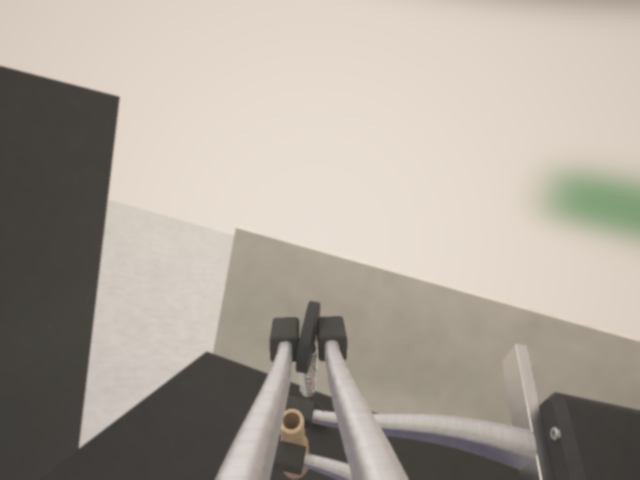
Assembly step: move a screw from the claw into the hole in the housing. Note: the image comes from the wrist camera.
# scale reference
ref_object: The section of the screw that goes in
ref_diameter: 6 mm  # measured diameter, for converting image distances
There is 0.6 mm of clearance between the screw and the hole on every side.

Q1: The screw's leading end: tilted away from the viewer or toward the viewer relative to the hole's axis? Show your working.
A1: Leading end at [307, 389]
50 mm back along its center line: [309, 322]
If it were straight, that would be at [306, 315]
The difference has a component of 7.2 px toward the viewer
At about 2.6 px/mm, that's 7.2 / 2.6 = 2.8 mm
Its tail end leans asin(2.8 / 50) = 3° that way, so its leading end points away from the viewer
Answer: Away

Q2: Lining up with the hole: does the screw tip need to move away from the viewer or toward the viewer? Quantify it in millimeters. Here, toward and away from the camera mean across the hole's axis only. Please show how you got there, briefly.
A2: Leading end at [307, 389], hole at [291, 420]
Gap along the axis ≈ 10.7 mm
Pushed straight in, it lands at [308, 402]
Its miss has a component of 17.4 px away from the viewer
Scale that way ≈ 2.38 px/mm
Offset = 17.4 / 2.38 = 7.3 mm
Answer: 7.3 mm toward

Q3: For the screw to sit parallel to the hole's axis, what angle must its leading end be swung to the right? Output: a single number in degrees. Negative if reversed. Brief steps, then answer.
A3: Leading end at [307, 389]
50 mm back along its center line: [309, 322]
If it were straight, that would be at [306, 315]
The difference has a component of 2.2 px to the right
At about 3.14 px/mm, that's 2.2 / 3.14 = 0.7 mm
Its tail end leans asin(0.7 / 50) = 1° that way, so its leading end points to the left
Answer: 1
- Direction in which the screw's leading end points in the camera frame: [-0.02, 0.69, 0.72]
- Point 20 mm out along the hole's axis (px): [289, 398]
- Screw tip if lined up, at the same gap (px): [290, 409]
